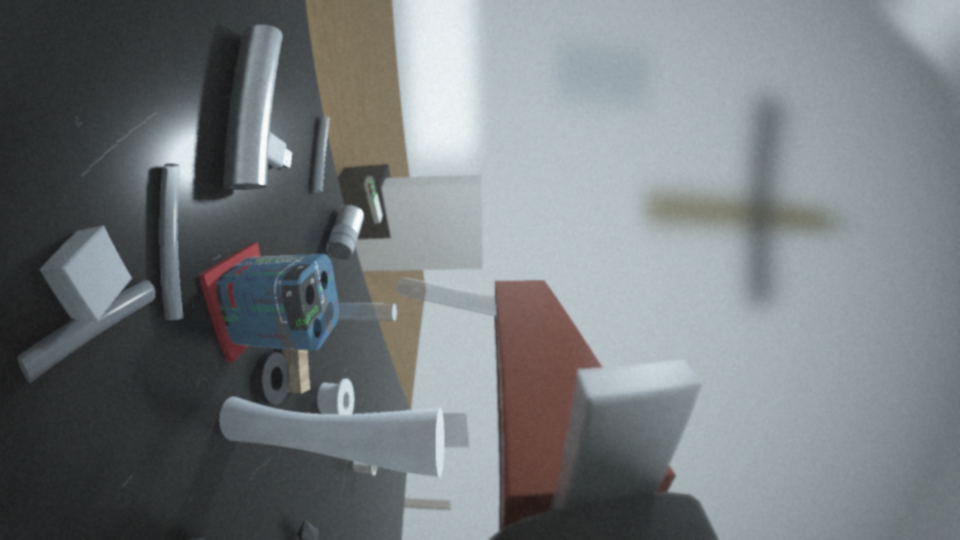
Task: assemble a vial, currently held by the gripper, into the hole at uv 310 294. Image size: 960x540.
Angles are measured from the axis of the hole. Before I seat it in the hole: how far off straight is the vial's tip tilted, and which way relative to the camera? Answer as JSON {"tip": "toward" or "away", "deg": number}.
{"tip": "away", "deg": 17}

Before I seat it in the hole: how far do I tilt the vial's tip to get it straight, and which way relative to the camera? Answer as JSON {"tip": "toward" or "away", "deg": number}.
{"tip": "toward", "deg": 17}

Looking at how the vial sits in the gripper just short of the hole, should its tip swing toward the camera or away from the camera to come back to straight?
Its tip should swing 17° toward the camera.

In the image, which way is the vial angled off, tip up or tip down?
Tip up

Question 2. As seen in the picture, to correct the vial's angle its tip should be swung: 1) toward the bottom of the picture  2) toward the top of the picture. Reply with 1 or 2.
1

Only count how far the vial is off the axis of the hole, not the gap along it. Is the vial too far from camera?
Yes

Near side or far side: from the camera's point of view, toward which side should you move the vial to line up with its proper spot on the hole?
Near side

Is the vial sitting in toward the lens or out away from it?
out

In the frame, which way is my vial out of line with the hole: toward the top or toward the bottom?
top

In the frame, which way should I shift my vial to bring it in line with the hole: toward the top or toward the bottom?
bottom
